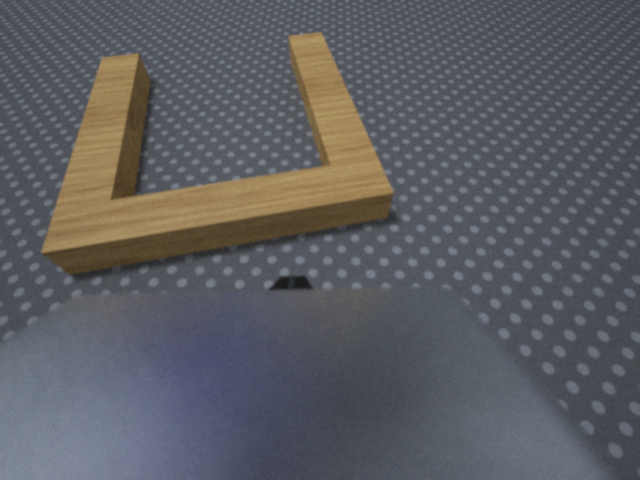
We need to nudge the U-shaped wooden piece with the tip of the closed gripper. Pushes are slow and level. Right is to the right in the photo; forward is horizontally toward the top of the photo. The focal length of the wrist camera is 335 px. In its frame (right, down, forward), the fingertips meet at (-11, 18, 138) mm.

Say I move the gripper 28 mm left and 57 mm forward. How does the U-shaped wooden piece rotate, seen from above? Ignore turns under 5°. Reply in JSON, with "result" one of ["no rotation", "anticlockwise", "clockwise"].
{"result": "no rotation"}
